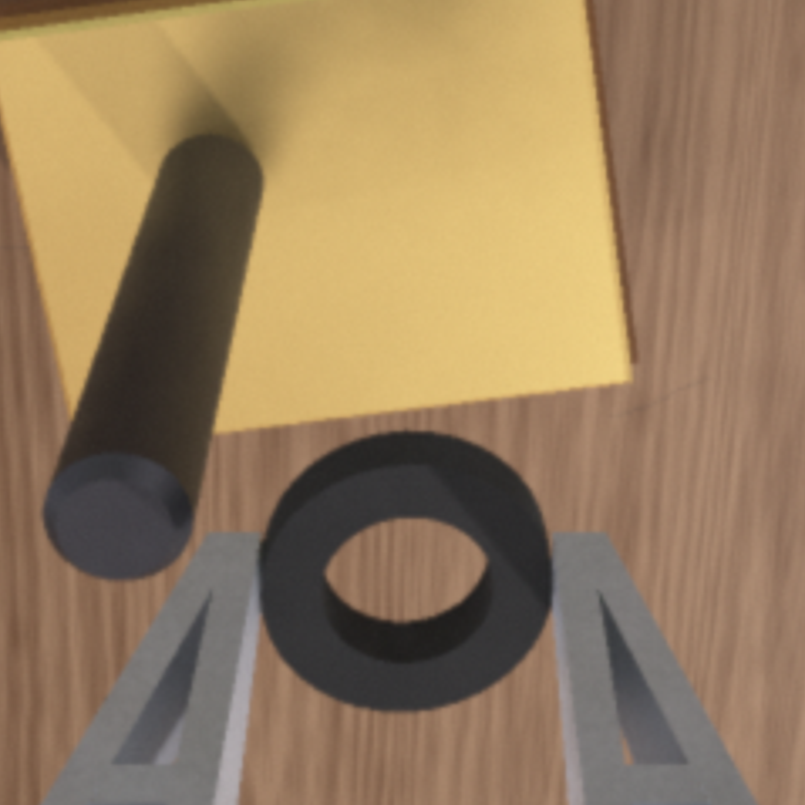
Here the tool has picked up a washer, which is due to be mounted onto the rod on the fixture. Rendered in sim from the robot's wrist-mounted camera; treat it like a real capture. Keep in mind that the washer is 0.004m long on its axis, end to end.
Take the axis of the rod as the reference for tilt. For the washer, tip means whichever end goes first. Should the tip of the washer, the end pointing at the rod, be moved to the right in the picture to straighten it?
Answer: Yes
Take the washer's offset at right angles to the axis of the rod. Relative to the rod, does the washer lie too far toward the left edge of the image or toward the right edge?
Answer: It lies too far toward the right edge.
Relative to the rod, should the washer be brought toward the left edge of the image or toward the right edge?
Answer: It should be brought toward the left edge.
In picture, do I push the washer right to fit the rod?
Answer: No
